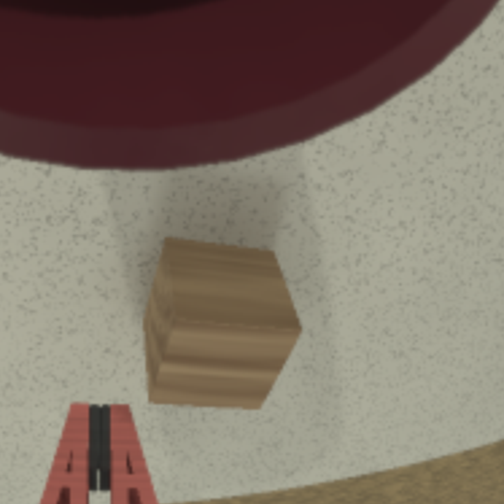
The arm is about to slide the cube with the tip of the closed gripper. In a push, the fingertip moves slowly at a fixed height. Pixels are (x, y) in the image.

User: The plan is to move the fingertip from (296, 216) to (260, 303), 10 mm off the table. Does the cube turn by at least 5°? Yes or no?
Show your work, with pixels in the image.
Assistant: In the image, it goes mostly down.
The center of mass is at (214, 325). Projected to the push's height, it's at (210, 305).
The push's line passes right of the center of mass.
Pushing down, right of the center of mass, turns it clockwise.
Answer: Yes
